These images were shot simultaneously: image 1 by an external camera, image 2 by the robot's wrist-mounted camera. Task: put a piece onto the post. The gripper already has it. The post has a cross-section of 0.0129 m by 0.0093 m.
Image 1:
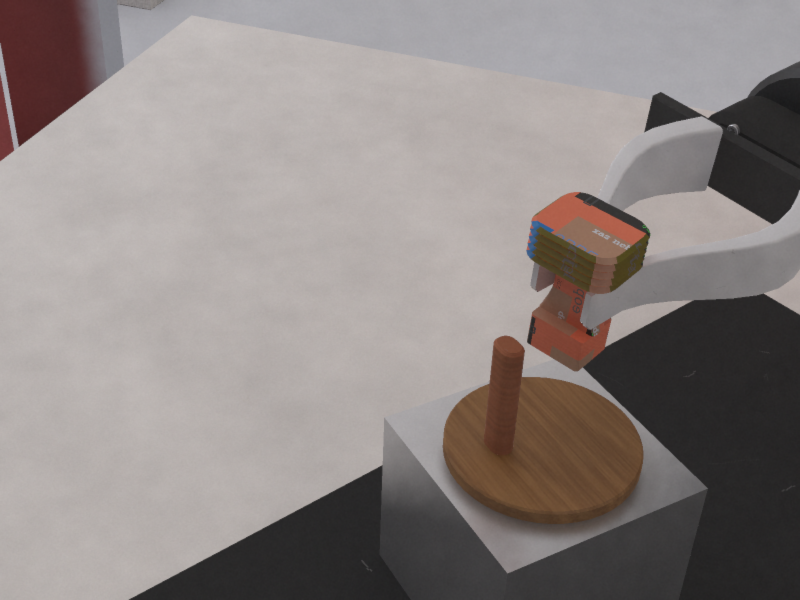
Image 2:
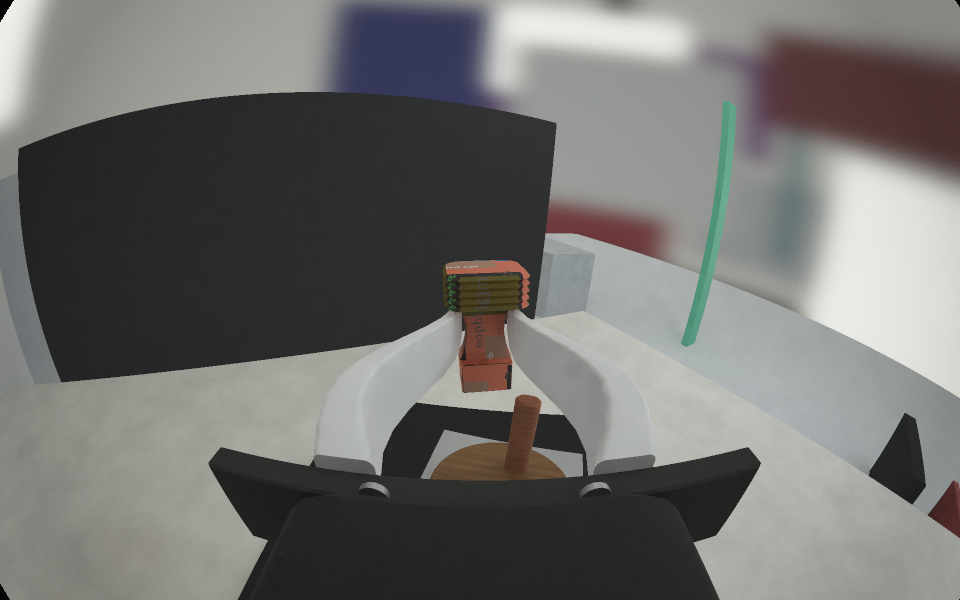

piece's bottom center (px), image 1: [565, 345]
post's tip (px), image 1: [509, 344]
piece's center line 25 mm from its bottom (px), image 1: [577, 289]
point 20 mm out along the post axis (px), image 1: [514, 299]
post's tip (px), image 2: [528, 399]
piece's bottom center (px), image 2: [484, 380]
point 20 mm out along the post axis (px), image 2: [534, 364]
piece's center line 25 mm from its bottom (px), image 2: [484, 330]
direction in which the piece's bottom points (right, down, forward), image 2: [0.00, 0.94, 0.33]
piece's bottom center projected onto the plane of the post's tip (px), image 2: [482, 401]
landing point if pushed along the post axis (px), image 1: [561, 371]

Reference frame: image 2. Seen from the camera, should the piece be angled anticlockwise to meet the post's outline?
No

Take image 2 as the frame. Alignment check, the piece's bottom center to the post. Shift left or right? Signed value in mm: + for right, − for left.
+22

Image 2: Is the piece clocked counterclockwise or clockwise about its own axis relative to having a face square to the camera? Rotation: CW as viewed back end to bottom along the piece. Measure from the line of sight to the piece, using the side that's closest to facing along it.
counterclockwise

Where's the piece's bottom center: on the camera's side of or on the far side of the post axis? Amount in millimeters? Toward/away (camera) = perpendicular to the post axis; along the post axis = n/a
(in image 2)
6 mm to the camera's side

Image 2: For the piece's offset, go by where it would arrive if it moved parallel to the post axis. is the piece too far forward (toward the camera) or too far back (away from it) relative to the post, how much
too far forward, 6 mm

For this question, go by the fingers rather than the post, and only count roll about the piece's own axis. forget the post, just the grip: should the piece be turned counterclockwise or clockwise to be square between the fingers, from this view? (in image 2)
clockwise

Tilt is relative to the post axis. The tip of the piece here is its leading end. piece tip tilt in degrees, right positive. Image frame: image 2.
5

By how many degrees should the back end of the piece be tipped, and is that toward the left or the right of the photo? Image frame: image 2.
5°, toward the right.

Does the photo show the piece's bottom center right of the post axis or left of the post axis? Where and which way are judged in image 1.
right

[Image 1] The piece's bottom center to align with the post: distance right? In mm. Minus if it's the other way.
-20
